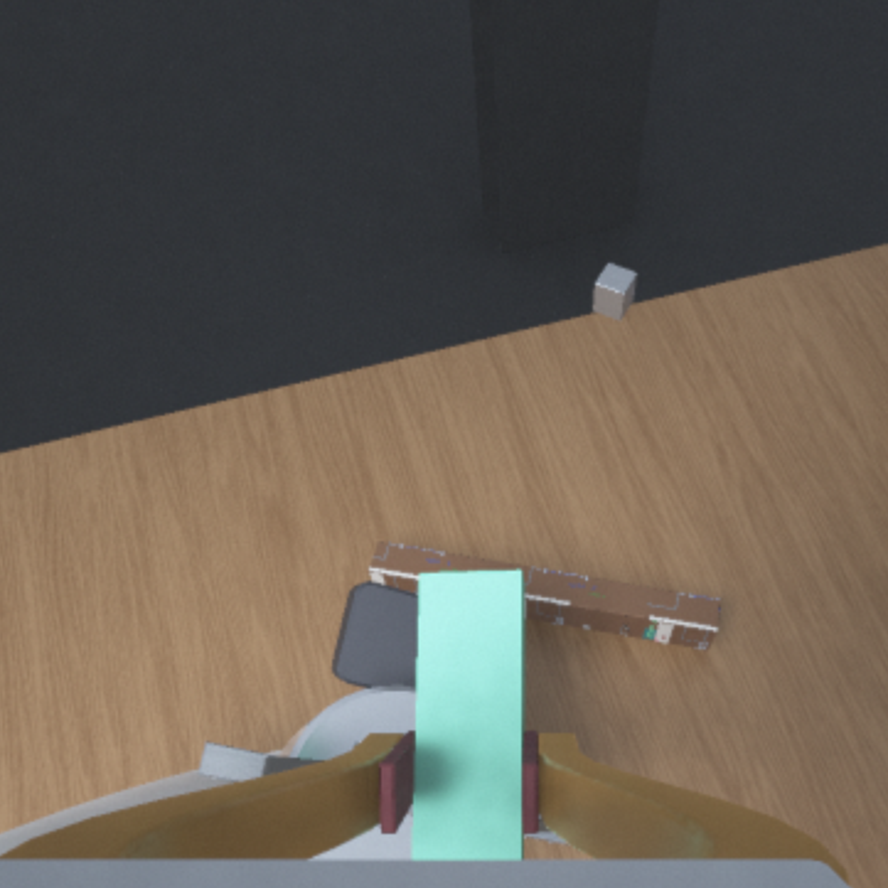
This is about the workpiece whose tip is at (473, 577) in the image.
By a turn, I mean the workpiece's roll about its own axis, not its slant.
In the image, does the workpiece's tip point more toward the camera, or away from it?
Away
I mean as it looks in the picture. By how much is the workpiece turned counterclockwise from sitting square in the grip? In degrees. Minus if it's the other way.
+5
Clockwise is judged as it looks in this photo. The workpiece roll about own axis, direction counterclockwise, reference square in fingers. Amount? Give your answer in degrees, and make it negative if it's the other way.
+5
